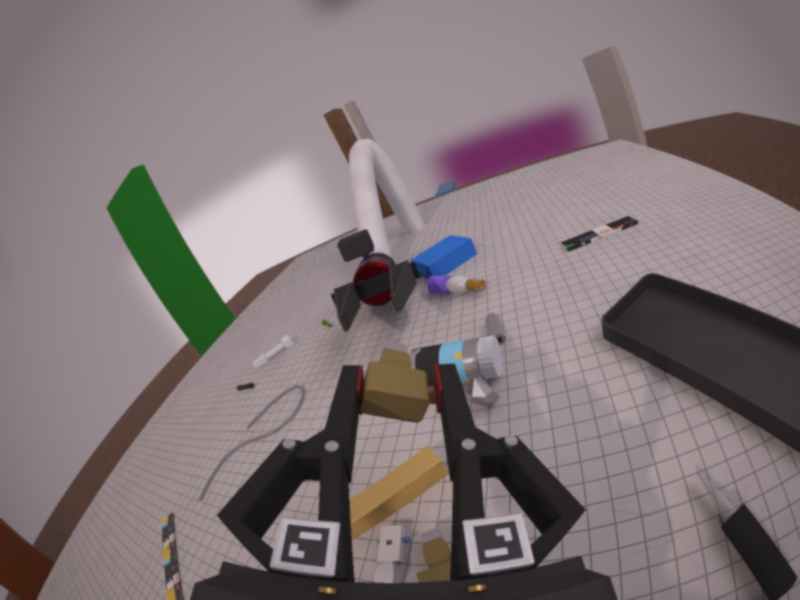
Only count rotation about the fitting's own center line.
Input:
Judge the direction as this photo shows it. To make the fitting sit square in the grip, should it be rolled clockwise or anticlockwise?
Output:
anticlockwise
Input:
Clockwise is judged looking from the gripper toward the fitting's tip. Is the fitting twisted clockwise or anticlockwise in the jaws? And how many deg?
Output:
14.9 deg clockwise
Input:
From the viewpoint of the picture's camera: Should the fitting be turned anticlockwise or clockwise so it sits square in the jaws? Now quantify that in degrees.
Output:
14.9 deg anticlockwise
